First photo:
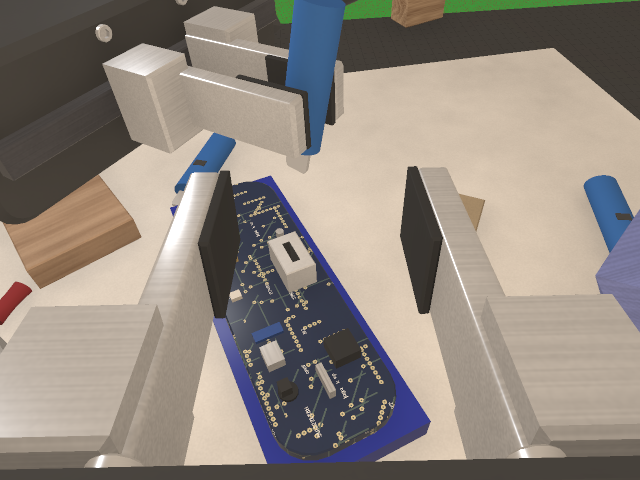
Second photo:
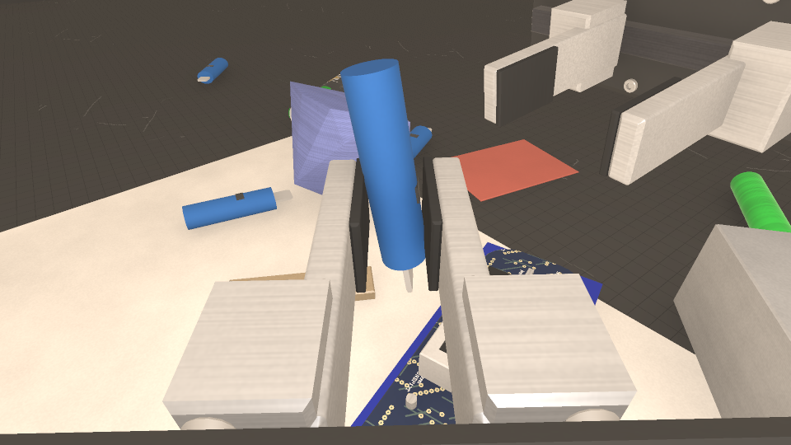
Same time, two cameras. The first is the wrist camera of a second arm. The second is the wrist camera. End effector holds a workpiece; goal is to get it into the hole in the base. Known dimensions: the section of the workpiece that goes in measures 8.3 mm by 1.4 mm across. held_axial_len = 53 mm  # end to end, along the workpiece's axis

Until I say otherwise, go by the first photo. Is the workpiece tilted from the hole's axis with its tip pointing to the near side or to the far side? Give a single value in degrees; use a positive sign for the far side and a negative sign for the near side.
-4

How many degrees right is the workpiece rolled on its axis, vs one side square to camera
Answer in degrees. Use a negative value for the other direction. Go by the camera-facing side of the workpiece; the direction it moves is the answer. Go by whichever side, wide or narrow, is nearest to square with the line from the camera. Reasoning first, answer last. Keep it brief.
Across its tip, its midline runs from (288, 164) to (304, 173)
Square to the camera, that would run from (286, 167) to (306, 170)
So it's rolled about 32° left
Answer: -32

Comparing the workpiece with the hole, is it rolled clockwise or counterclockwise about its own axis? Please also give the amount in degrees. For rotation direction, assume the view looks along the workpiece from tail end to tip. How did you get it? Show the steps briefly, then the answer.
Across its tip, its midline runs from (288, 164) to (304, 173)
Matched to the hole, that would run from (292, 163) to (300, 174)
So it's rolled about 30° counterclockwise
Answer: Counterclockwise, 30°

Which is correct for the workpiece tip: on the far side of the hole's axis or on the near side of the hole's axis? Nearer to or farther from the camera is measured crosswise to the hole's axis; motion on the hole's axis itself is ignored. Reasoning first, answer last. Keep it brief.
The first photo: tip at (296, 169), hole at (291, 251)
The second photo: tip at (410, 283), hole at (450, 339)
Let g be the gap along the axis, d the offset away from the first photo's camera, and s the offset to the right in the first photo
s ≈ 4.7 mm
In the first photo it looks 27.1 mm out along the axis: 0.67 g + 0.74 d - 0.02 s = 27.1
In the second photo it looks 12.0 mm out along the axis: 0.63 g - 0.59 d + 0.51 s = 12.0
Solving: g = 26.9 mm, d = 12.4 mm
Answer: Far side

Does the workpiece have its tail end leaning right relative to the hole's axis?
Yes

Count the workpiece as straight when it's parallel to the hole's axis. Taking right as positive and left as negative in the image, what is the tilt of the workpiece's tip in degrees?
-11°
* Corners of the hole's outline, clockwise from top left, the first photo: (282, 244), (289, 241), (299, 259), (293, 261)
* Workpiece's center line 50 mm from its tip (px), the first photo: (318, 10)
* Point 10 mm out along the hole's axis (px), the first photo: (288, 232)
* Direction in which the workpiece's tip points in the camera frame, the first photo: [-0.15, 0.73, 0.66]
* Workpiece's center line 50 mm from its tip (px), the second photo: (372, 81)
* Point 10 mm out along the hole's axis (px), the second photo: (453, 317)
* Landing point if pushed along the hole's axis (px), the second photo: (408, 350)
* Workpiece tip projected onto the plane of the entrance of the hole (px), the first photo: (301, 226)

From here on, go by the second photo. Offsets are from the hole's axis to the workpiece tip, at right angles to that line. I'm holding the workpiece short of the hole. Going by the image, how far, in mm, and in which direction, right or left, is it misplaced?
12.0 mm, left

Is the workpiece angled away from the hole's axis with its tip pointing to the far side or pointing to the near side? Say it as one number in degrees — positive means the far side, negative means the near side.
-5

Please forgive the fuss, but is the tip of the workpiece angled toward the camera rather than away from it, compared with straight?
Yes
